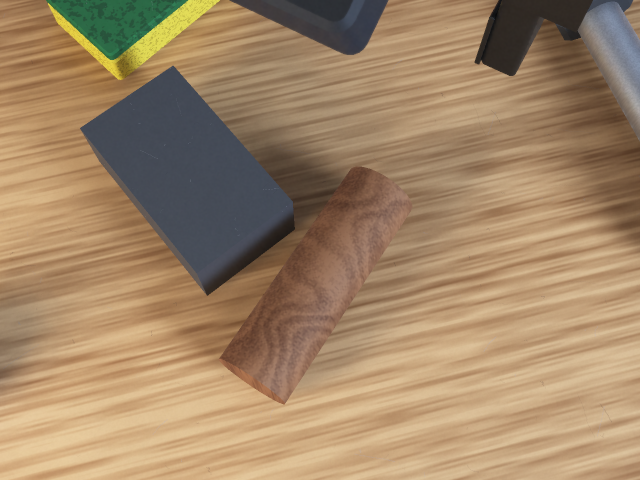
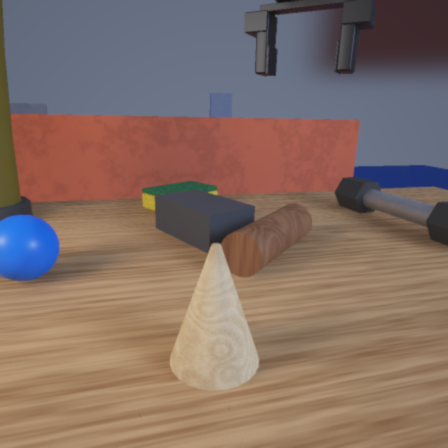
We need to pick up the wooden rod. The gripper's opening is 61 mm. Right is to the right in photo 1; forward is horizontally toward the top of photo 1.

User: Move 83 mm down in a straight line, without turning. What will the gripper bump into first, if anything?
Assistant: Nothing
